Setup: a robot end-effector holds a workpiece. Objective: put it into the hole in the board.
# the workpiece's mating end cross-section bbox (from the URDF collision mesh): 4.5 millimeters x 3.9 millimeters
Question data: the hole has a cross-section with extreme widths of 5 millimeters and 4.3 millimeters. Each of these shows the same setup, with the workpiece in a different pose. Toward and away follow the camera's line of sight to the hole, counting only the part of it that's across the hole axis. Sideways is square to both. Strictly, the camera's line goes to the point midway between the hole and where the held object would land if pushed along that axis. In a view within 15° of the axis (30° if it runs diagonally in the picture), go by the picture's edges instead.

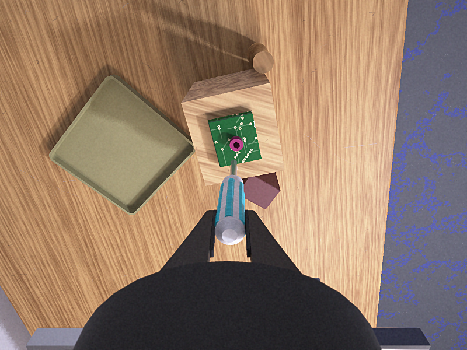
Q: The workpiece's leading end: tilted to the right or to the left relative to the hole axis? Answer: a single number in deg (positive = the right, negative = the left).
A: 1
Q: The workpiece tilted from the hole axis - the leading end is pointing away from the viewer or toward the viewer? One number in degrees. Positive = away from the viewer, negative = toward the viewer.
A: 6
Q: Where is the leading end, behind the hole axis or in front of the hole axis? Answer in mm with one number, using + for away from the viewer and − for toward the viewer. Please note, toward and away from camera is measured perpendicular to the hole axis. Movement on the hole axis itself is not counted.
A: 3
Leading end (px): [234, 162]

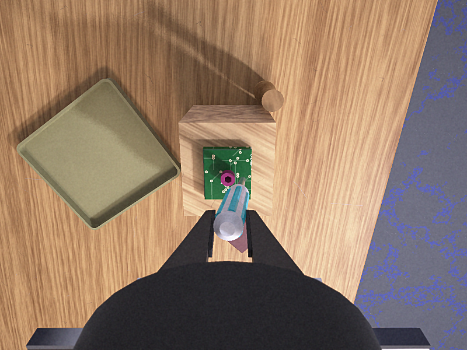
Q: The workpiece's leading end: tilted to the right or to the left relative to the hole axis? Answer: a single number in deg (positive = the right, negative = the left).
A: 5
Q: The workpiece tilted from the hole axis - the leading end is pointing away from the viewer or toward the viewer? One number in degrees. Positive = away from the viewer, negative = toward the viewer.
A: 9
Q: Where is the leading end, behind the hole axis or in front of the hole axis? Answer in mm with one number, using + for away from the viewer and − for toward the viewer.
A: 0
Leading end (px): [242, 179]

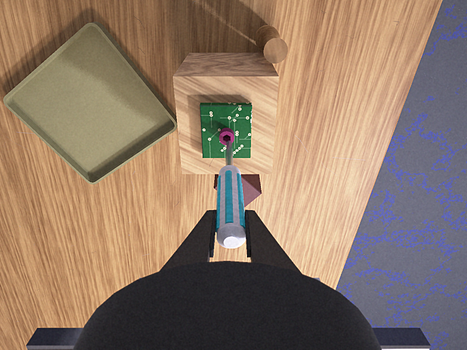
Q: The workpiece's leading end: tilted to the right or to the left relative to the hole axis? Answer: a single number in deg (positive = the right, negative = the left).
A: -1
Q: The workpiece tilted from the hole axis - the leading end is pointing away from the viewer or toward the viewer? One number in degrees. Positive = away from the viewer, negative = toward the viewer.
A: 0
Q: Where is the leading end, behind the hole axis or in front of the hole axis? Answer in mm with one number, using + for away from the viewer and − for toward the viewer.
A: 3
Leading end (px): [229, 143]

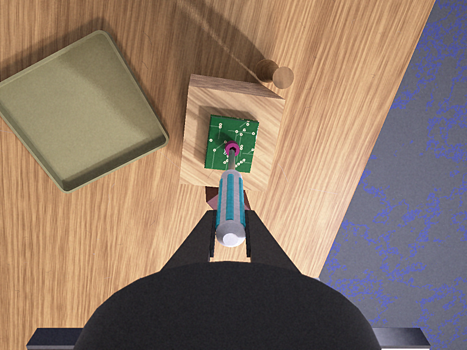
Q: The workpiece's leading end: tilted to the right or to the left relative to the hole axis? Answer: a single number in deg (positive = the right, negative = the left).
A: 7
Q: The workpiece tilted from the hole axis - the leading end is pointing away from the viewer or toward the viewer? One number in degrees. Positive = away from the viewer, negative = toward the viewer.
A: -1
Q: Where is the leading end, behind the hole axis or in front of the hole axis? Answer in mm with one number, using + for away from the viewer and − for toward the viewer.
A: -1
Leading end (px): [231, 152]

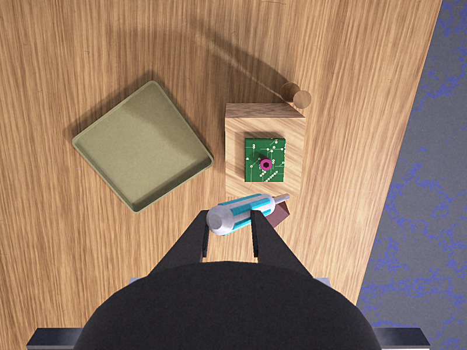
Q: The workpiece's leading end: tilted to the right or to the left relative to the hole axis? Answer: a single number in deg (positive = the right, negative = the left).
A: 19
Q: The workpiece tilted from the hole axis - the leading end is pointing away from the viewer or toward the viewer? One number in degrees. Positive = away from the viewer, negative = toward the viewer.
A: 26
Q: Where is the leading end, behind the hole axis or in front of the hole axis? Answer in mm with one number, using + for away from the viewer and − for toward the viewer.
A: 5
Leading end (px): [287, 196]
